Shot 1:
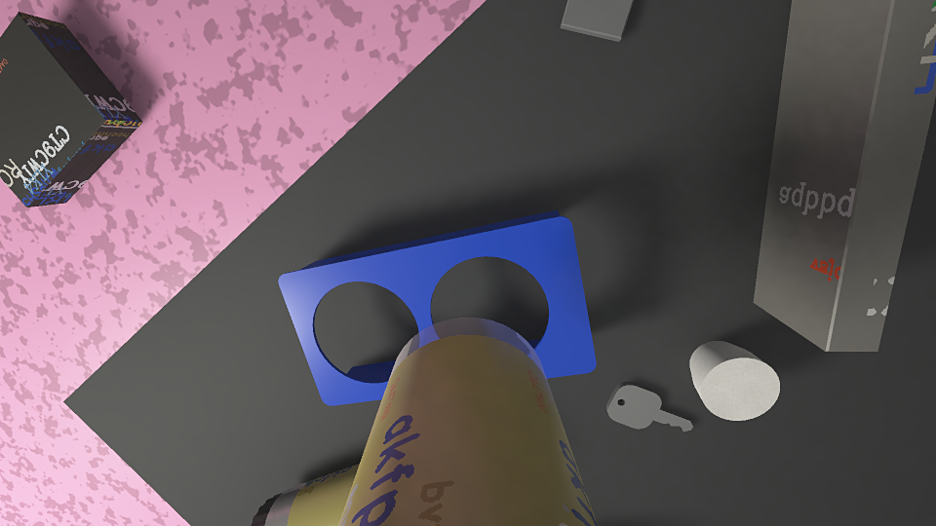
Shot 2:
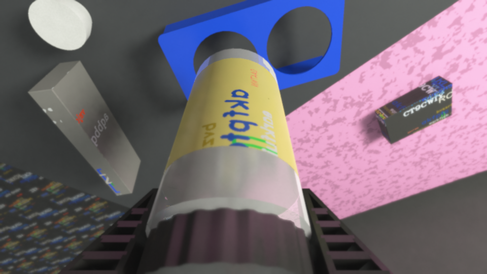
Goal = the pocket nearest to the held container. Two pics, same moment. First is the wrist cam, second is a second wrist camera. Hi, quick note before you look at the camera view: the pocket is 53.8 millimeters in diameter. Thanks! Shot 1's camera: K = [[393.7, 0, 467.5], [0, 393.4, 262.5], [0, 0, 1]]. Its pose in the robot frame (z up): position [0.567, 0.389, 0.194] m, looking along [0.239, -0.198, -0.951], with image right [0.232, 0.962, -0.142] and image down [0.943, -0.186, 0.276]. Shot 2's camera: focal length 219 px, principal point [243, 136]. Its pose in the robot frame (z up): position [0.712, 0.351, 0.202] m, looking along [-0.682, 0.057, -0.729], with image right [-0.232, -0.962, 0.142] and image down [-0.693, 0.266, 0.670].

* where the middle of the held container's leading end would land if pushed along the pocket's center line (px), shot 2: [229, 58]
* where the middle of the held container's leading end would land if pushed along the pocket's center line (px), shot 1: [482, 326]
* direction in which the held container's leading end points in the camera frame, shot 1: [0.00, -0.27, 0.96]
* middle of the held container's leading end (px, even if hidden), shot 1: [468, 384]
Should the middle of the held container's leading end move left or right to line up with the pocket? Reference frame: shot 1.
right
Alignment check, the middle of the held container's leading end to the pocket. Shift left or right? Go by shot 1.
right
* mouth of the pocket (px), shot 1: [488, 313]
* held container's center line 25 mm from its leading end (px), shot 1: [468, 435]
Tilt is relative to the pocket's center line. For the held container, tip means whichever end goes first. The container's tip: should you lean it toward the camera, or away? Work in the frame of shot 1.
toward
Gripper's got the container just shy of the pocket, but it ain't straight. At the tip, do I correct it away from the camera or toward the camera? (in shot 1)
Toward
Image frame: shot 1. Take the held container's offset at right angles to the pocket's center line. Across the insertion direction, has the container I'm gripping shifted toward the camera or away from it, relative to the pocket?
It has shifted away from the camera.
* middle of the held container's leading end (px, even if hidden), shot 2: [236, 87]
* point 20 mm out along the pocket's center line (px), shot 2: [229, 77]
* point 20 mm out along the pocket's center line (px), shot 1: [483, 333]
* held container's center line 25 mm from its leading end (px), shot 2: [235, 110]
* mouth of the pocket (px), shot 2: [226, 65]
